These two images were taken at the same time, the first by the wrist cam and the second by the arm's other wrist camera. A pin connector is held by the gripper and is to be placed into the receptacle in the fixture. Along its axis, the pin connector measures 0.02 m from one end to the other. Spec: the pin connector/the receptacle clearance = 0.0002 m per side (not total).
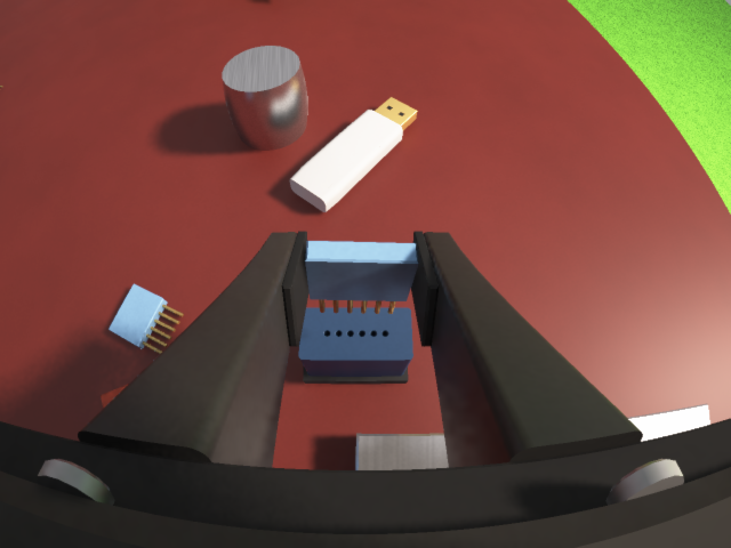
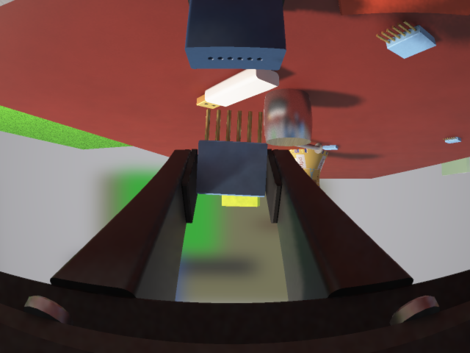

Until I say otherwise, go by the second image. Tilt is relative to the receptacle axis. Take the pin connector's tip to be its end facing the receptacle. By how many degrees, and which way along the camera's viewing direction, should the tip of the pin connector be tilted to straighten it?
5° away from the camera

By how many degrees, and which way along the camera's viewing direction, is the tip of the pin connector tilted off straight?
5° toward the camera

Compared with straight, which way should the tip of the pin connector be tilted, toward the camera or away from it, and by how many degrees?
Away from the camera, 5°

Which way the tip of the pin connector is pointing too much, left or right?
It points too much to the right.
